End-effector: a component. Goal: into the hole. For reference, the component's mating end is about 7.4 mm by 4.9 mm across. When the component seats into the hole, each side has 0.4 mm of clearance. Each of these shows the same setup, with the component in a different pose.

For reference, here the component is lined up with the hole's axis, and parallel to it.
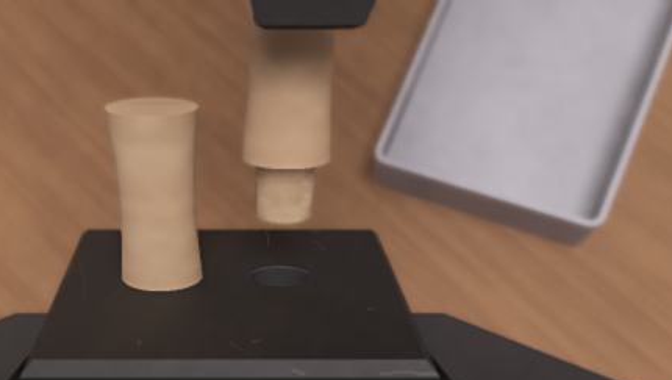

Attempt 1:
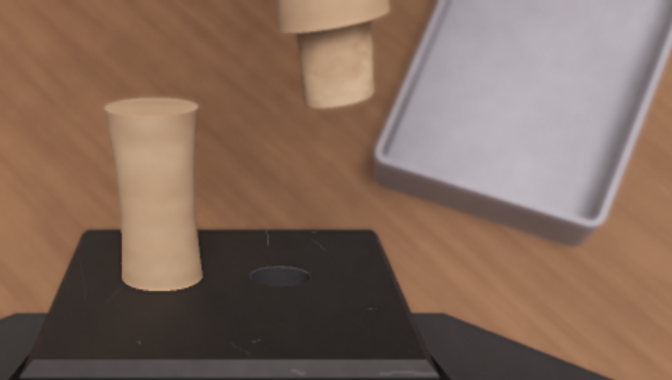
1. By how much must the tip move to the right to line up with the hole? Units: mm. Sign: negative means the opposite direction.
-5.5
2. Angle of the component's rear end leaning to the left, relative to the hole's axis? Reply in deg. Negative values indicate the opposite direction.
10
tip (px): (338, 100)
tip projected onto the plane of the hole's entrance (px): (320, 307)

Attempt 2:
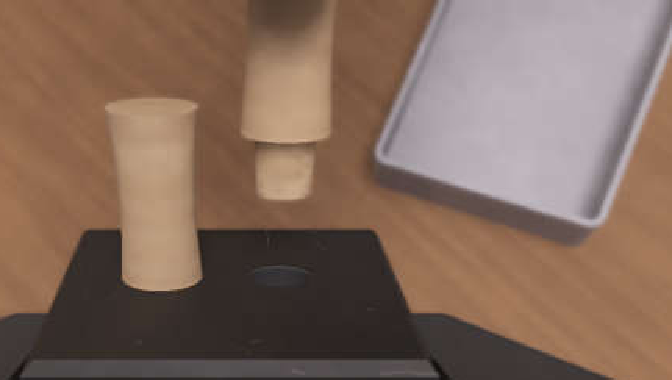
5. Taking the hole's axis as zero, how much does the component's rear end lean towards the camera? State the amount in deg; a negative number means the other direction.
0
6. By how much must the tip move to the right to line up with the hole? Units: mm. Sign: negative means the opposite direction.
0.2
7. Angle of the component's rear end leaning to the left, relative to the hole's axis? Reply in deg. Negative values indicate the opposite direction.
0
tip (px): (282, 193)
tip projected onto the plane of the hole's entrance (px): (278, 276)

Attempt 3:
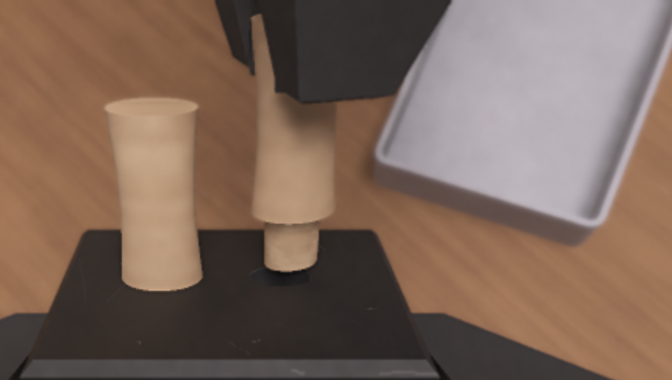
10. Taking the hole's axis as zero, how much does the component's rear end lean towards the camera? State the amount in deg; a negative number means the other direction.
2
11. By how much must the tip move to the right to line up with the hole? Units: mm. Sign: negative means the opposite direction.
-1.3
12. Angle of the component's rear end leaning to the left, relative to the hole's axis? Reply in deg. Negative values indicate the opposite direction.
1
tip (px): (290, 262)
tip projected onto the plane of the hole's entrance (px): (289, 275)

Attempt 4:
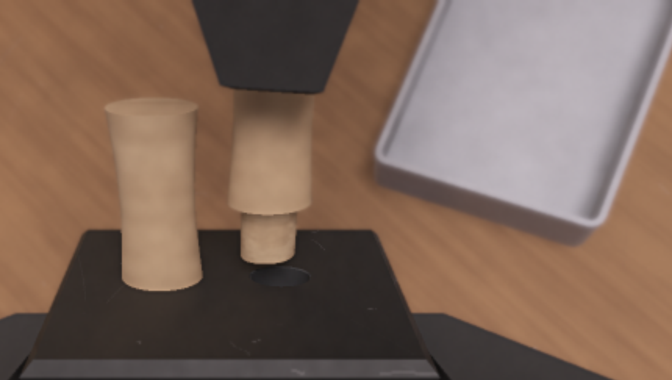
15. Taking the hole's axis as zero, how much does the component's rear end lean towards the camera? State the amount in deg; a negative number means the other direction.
0
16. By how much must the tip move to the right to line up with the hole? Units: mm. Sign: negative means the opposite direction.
1.8
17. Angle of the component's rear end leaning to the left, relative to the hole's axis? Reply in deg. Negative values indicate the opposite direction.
0
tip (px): (267, 255)
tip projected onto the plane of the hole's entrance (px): (266, 275)

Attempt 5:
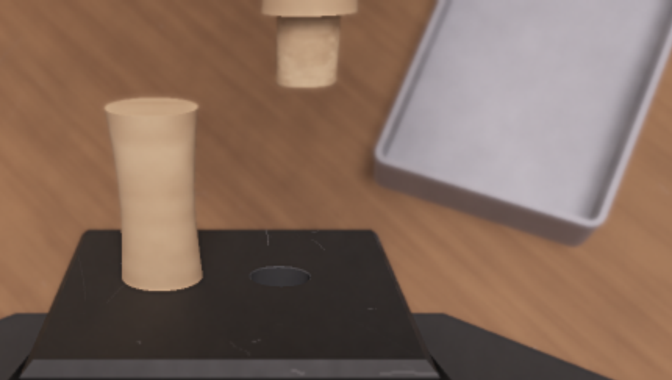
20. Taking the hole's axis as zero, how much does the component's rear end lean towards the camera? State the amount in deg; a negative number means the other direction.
-2
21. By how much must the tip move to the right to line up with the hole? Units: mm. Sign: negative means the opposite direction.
-1.9
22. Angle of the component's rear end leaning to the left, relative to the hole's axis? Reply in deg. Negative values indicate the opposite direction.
1
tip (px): (305, 83)
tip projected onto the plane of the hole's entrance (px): (294, 265)

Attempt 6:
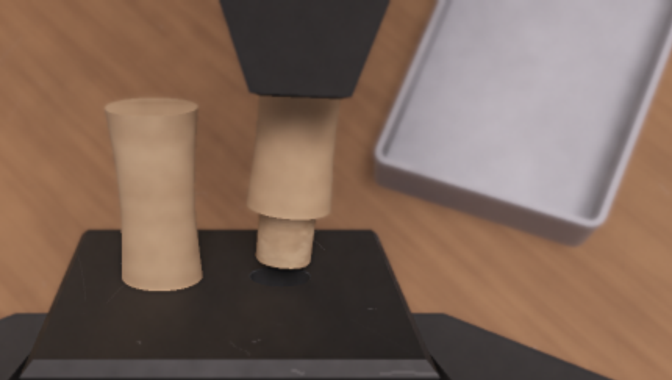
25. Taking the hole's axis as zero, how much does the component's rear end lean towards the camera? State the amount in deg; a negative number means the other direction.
-1
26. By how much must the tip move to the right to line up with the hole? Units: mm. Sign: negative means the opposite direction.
-0.2
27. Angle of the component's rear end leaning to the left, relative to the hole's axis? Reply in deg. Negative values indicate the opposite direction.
-3
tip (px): (282, 260)
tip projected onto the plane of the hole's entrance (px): (281, 275)

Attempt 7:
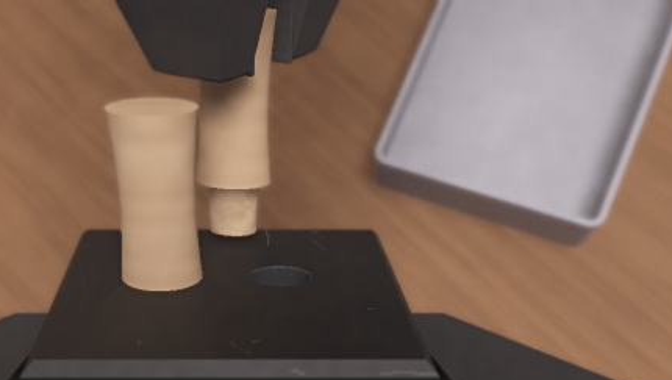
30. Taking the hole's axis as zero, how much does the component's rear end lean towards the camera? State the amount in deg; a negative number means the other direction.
-4
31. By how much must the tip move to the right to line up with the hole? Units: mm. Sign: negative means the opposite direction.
6.9
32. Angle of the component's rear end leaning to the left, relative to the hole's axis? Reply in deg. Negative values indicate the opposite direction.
0
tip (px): (232, 230)
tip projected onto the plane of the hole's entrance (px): (232, 234)
